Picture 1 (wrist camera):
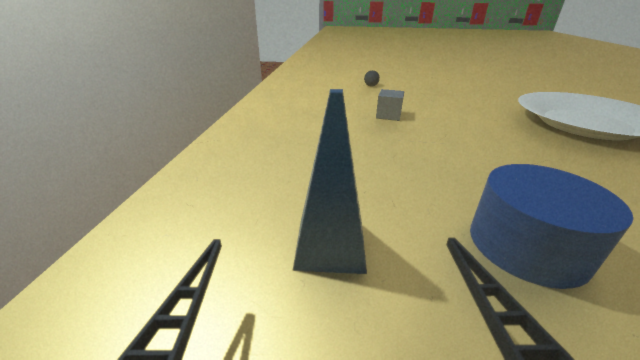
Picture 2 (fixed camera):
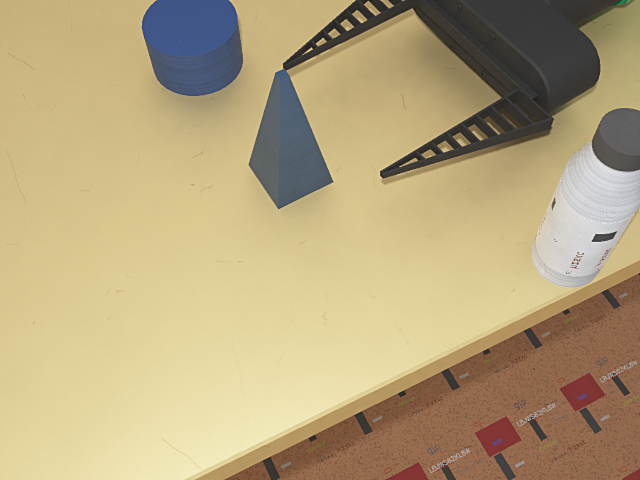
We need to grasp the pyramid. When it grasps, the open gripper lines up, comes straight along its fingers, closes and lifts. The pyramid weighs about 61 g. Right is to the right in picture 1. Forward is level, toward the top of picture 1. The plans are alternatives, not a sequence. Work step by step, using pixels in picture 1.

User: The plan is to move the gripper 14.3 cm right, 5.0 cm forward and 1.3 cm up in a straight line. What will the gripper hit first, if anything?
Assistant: Path of the gripper's tip: (335, 241) to (572, 167)
Height above the table: 3.5 cm to 4.8 cm
After 4.5 cm, a finger hits the cylinder at (527, 213).
Answer: The cylinder

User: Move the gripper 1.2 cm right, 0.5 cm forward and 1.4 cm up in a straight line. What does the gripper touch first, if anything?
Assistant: Path of the gripper's tip: (335, 241) to (360, 212)
Height above the table: 3.5 cm to 4.8 cm
Nothing is in the way.
Answer: Nothing

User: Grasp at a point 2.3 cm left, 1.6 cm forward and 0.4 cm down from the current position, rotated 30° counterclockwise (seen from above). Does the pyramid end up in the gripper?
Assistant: Open fingertips: (181, 265) and (370, 196)
Their height above the table: 3.1 cm
Way in: clear.
The fingers overlap it by 1.8 cm from their tips.
They meet a corner or a slope.
That's too steep for friction to hold.
Answer: No.

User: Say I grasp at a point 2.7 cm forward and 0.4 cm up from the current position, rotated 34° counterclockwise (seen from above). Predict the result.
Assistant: Open fingertips: (240, 240) and (400, 172)
Their height above the table: 3.8 cm
Way in: a finger hits the cylinder at (537, 229).
Answer: A finger hits the cylinder on the way in.
